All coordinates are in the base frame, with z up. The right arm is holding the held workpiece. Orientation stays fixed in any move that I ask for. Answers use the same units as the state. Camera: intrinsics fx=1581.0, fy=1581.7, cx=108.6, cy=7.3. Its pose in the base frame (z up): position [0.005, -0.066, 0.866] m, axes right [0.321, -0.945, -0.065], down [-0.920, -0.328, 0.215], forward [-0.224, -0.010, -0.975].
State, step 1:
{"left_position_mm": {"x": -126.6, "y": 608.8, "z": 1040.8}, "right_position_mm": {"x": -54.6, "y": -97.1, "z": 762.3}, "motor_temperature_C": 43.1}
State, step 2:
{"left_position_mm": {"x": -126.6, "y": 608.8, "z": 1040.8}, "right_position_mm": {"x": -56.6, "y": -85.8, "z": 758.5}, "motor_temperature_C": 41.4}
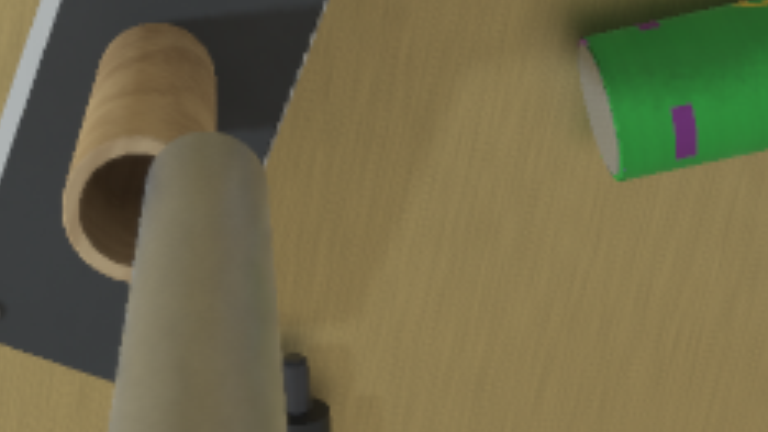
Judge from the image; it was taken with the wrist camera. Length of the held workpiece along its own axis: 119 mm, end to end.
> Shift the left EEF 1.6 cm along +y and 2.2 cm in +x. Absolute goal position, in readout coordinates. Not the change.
{"x": -104.6, "y": 624.8, "z": 1040.8}

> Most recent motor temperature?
41.4 C

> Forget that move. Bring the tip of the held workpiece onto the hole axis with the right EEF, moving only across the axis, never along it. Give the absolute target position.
{"x": -63.8, "y": -79.1, "z": 758.5}
